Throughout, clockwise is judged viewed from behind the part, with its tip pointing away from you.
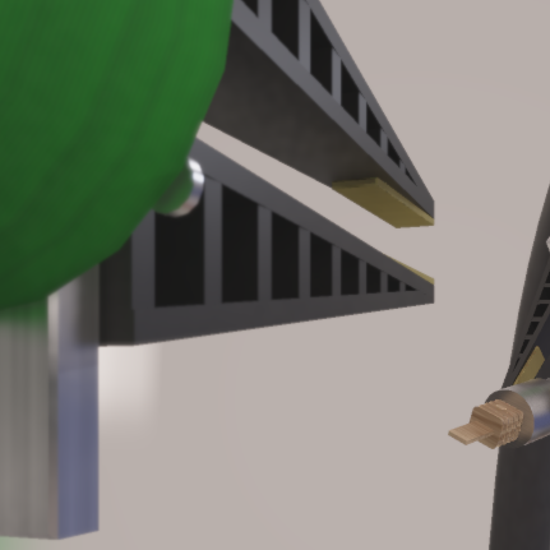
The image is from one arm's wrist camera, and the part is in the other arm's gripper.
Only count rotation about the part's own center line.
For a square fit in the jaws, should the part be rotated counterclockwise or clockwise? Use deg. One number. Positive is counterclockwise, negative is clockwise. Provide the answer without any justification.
-22
